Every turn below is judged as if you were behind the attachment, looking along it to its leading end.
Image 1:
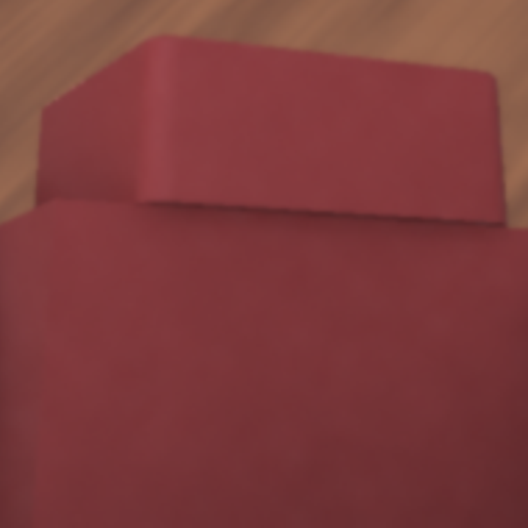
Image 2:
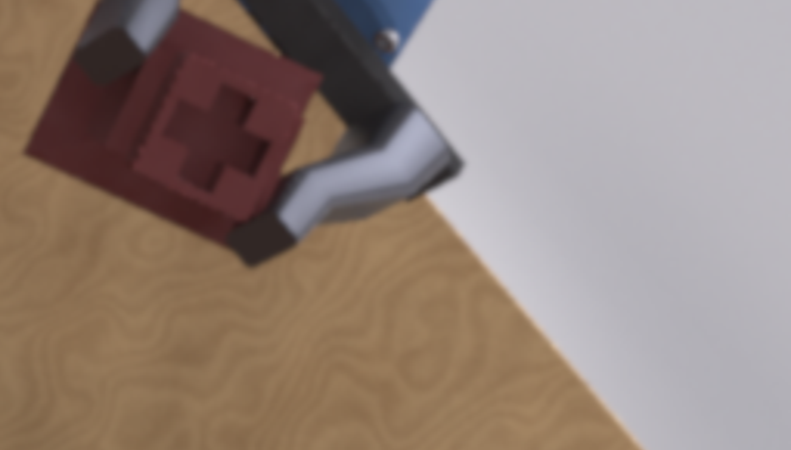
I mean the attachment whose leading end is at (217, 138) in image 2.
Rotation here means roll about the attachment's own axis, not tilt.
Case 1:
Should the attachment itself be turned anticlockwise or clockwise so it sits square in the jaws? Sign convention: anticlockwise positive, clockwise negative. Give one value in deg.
24
